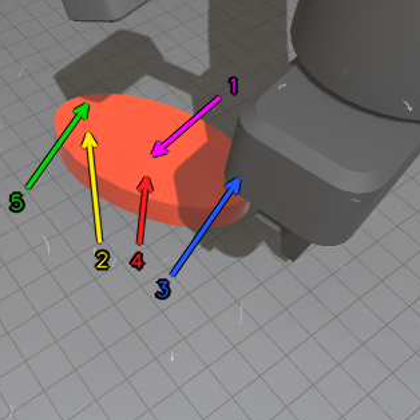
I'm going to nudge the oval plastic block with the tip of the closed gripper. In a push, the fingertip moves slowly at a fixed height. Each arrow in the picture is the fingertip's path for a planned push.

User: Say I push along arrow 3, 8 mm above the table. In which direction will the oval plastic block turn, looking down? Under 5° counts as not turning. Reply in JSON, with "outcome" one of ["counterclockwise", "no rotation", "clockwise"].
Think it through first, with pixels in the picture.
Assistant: The push goes from (172, 274) to (237, 180).
In the picture, it goes mostly up.
The center of mass is at (150, 157).
The push's line passes right of the center of mass.
Pushing up, right of the center of mass, turns it counterclockwise.
Answer: {"outcome": "counterclockwise"}
